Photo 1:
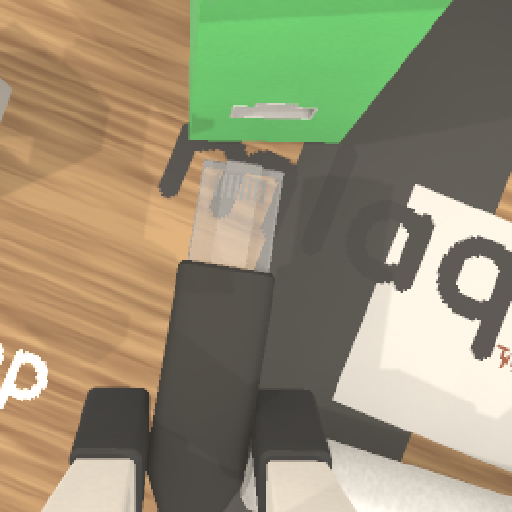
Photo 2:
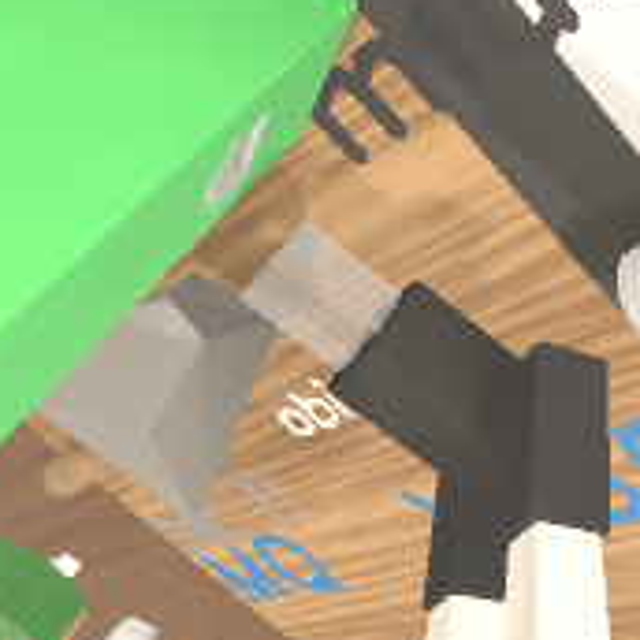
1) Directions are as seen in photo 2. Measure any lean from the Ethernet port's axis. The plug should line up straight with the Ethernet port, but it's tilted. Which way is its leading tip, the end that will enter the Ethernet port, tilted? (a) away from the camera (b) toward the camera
b

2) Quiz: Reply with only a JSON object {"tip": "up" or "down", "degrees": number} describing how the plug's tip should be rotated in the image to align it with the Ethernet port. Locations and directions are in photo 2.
{"tip": "down", "degrees": 5}

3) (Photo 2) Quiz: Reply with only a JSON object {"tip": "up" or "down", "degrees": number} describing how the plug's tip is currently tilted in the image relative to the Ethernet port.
{"tip": "up", "degrees": 5}

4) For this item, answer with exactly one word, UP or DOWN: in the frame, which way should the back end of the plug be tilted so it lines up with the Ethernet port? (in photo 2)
UP

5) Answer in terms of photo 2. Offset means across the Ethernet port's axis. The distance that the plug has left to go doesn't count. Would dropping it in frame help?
No

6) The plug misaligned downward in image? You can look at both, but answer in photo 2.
Yes
